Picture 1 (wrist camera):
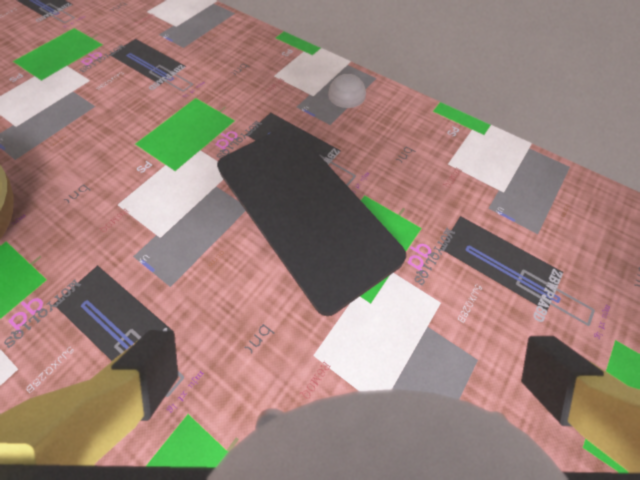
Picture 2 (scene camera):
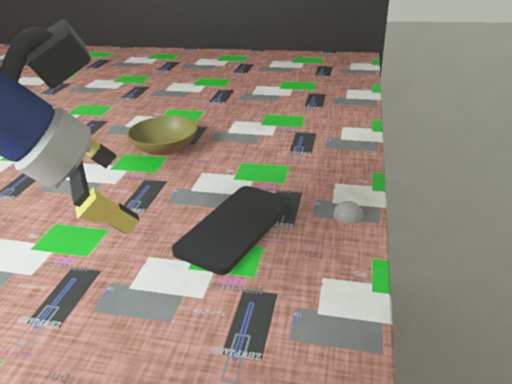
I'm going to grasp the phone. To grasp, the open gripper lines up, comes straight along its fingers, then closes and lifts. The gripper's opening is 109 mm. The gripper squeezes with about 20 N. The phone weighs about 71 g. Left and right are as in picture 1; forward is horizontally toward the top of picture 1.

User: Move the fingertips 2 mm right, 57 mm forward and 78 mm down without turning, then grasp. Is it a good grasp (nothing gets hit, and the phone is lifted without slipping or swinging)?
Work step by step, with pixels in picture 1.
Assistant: Open fingertips: (248, 275) and (428, 278)
Their height above the table: 15 mm
Way in: clear.
Between the pads: nothing. They close 3 mm short of it.
Answer: No

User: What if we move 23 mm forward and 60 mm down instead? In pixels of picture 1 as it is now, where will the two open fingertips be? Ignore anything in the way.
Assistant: (231, 324) and (445, 327)

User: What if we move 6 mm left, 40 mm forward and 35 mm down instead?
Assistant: (210, 276) and (443, 279)
